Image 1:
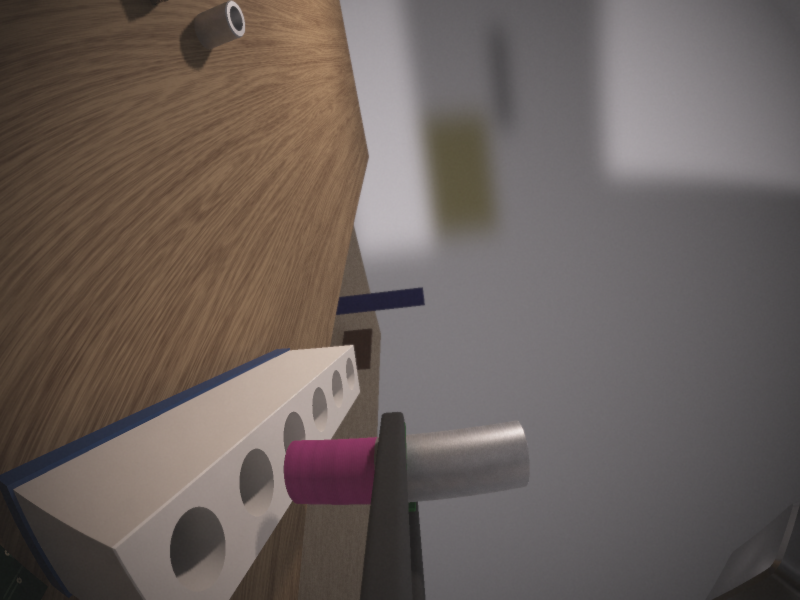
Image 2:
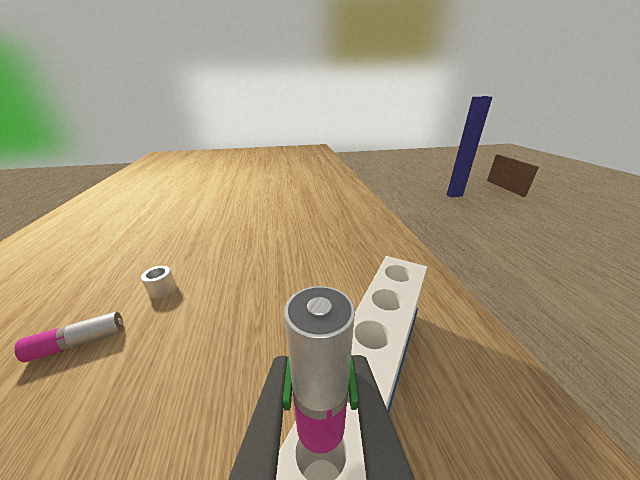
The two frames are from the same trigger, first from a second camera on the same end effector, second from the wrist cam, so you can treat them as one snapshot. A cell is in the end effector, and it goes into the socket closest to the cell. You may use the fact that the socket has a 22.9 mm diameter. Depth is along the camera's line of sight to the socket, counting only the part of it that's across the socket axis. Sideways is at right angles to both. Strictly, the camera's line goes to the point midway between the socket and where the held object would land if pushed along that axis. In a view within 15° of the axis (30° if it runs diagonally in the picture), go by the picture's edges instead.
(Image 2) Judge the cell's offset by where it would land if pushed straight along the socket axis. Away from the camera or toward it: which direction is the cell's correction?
Toward the camera.

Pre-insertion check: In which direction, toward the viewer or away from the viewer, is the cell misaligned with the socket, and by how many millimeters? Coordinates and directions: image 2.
Away from the viewer, 5.0 mm

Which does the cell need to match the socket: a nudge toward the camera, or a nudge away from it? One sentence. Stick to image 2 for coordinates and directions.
It needs a nudge toward the camera.
